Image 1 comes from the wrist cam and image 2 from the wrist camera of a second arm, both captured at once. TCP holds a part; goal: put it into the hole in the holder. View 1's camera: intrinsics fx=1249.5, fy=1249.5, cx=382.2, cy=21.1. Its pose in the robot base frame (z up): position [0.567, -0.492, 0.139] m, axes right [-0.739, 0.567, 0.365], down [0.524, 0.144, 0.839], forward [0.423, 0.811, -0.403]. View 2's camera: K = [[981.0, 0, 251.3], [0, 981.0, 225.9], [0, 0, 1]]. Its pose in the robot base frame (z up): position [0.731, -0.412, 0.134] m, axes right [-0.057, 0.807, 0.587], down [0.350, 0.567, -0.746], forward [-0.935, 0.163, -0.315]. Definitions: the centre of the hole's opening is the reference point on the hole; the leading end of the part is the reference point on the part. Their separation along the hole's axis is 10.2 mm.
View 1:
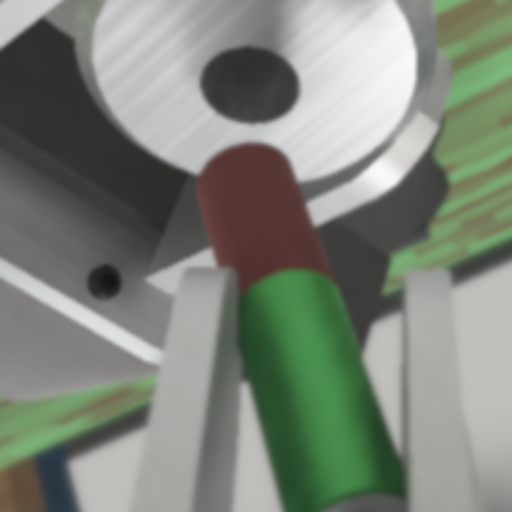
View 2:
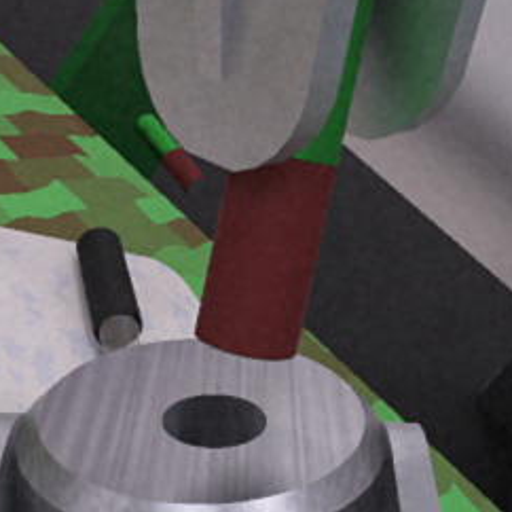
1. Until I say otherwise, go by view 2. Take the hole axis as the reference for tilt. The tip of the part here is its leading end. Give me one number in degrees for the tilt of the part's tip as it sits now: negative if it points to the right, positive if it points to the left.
+11°
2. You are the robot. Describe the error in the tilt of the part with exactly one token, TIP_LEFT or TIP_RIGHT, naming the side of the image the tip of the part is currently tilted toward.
TIP_LEFT
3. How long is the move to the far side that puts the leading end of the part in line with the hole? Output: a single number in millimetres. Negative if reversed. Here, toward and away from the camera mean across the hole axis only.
3
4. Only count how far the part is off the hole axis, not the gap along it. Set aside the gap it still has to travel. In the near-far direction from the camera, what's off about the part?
It's too near the camera.
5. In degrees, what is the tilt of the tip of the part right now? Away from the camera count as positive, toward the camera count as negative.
-13°
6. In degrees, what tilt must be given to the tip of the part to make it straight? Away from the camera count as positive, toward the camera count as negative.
+13°
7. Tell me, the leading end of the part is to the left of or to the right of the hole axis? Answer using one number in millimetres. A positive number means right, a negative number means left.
3
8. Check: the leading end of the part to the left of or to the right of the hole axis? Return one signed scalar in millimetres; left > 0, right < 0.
-3
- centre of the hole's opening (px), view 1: [250, 86]
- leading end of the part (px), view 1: [244, 178]
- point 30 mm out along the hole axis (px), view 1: [222, 294]
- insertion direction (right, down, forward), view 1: [0.00, -0.59, 0.80]
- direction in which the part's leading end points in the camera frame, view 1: [-0.29, -0.54, 0.79]
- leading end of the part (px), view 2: [244, 347]
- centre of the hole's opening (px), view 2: [214, 419]
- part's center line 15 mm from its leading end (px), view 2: [275, 201]
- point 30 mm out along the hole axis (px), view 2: [218, 147]
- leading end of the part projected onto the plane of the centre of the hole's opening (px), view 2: [241, 435]
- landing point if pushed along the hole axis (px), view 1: [252, 115]
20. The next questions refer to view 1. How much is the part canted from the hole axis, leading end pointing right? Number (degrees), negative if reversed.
-16
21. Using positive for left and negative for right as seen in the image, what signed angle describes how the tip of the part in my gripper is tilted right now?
16°
